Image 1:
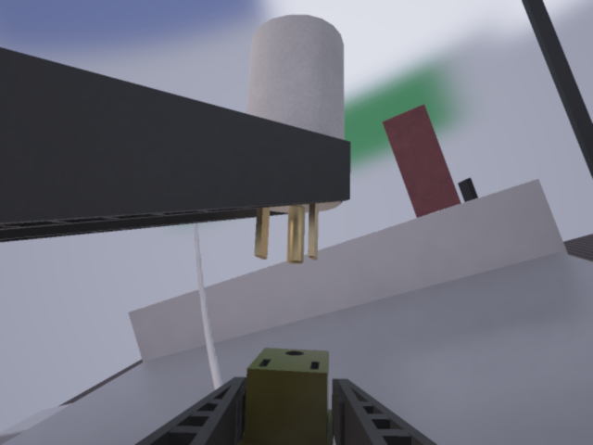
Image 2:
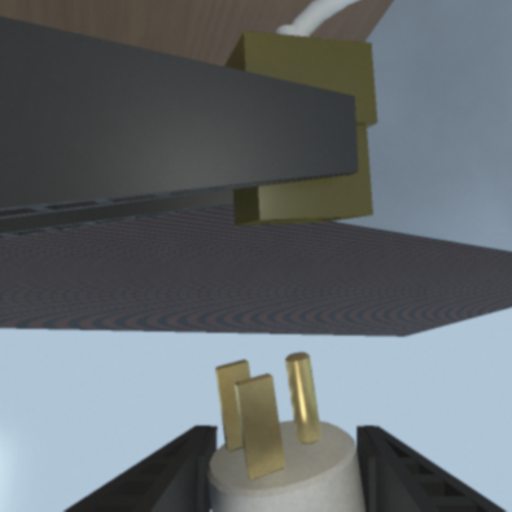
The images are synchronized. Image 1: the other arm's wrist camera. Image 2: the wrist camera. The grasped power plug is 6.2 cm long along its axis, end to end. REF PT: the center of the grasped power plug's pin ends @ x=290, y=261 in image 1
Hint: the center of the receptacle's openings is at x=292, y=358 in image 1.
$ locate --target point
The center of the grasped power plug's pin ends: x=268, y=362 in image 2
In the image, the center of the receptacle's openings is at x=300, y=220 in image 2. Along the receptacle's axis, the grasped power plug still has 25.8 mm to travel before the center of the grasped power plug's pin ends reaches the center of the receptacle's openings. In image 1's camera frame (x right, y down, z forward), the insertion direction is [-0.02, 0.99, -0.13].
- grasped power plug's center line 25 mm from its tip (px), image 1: x=294, y=167
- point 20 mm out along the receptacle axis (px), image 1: x=293, y=282
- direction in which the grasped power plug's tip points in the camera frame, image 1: [-0.03, 0.98, -0.21]
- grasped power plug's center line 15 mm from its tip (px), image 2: x=280, y=445
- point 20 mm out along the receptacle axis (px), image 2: x=306, y=325
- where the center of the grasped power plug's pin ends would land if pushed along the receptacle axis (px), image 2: x=260, y=222
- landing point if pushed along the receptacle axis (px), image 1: x=288, y=367
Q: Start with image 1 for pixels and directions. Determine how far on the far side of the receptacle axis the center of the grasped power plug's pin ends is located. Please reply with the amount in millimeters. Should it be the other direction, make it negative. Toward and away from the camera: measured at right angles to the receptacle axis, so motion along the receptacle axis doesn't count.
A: -8
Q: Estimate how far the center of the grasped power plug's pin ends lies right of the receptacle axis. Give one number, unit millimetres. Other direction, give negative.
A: -1
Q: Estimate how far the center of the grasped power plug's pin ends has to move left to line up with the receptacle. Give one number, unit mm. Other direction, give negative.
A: -1
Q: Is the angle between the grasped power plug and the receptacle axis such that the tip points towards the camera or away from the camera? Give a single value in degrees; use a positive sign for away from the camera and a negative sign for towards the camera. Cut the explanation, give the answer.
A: -5
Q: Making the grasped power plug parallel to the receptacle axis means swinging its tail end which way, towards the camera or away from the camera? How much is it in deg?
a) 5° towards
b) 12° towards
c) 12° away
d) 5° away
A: a
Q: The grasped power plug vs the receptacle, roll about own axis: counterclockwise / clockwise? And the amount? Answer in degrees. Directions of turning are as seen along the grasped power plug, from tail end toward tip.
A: 4° clockwise
